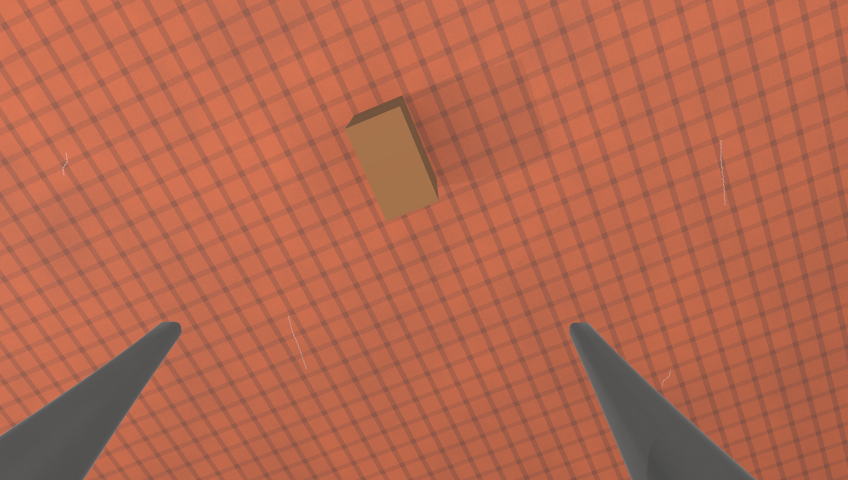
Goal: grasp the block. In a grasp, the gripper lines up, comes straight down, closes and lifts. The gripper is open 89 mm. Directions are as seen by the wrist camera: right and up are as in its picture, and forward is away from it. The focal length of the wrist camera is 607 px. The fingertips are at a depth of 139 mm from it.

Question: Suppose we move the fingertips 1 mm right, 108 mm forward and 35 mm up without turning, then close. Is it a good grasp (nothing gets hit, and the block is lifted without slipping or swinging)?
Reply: No.

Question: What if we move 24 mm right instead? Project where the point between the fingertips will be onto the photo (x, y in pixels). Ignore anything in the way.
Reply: [479, 329]

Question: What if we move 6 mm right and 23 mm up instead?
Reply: [402, 227]
